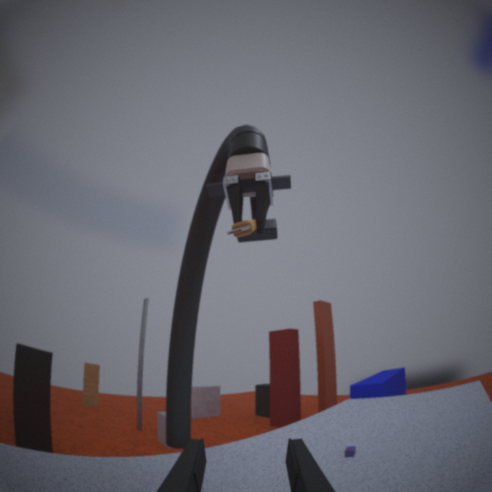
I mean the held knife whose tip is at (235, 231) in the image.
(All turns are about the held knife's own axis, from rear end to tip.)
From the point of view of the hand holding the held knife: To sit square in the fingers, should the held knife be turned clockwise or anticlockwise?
anticlockwise
